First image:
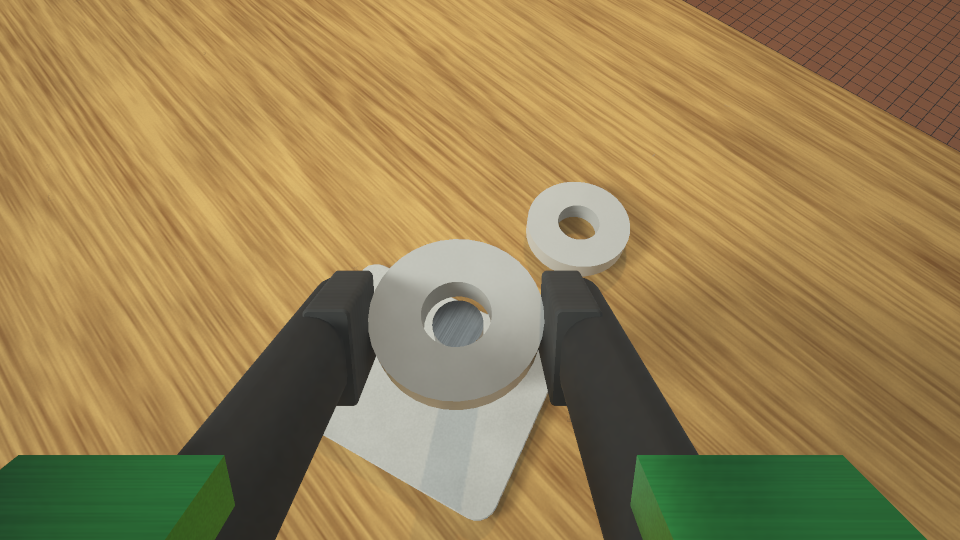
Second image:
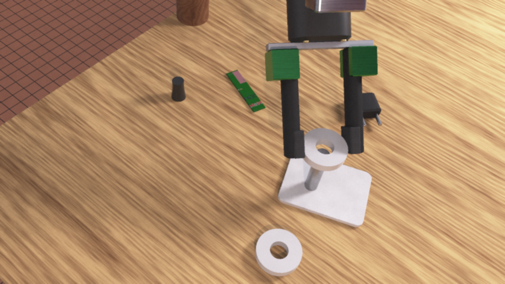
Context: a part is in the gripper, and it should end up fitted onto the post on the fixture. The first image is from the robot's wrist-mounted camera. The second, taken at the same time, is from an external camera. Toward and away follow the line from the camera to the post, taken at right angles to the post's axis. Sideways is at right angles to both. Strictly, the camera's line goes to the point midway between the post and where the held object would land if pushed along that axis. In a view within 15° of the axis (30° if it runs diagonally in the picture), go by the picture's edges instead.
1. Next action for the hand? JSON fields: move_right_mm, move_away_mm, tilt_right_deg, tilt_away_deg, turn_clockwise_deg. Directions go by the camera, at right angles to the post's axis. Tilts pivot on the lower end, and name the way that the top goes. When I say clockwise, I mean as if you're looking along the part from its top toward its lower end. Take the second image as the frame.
{"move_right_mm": 0.8, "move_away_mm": -1.3, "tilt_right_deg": 0, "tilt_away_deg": 0, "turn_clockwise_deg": 0}
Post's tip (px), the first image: [457, 323]
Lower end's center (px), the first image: [457, 326]
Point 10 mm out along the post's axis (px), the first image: [456, 307]
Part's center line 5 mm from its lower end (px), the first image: [456, 319]
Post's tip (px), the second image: [323, 154]
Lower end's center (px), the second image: [322, 151]
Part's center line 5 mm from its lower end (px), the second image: [324, 148]
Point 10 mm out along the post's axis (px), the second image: [325, 147]
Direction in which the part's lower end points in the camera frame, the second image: [-0.10, 0.59, 0.80]
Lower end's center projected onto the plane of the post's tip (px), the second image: [322, 152]
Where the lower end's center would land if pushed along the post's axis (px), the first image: [457, 329]
